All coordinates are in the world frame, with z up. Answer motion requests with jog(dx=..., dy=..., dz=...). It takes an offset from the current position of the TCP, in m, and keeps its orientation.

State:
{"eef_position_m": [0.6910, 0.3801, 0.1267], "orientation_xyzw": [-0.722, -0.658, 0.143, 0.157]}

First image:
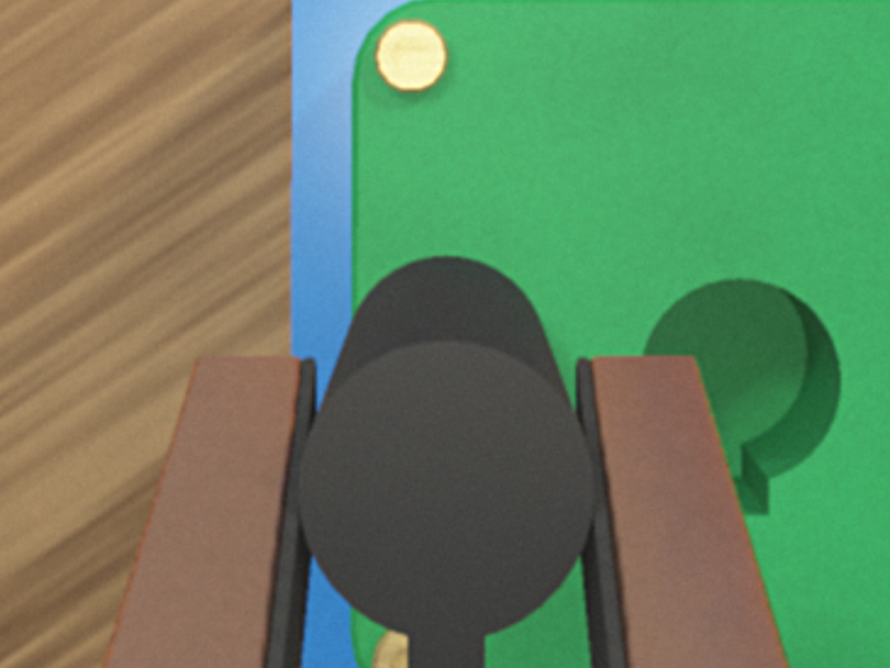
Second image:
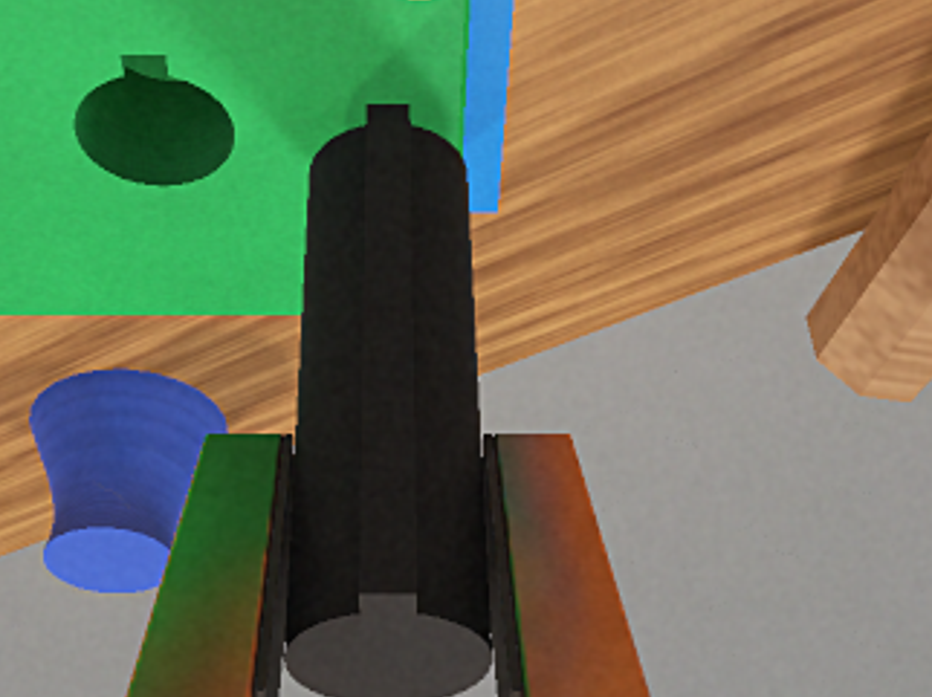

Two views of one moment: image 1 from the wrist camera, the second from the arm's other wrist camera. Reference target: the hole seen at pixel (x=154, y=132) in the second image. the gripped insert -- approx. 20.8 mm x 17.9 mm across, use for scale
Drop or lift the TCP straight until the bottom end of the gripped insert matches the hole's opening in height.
jog(dx=0.0000, dy=0.0000, dz=-0.0047)
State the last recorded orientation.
[-0.722, -0.658, 0.143, 0.157]
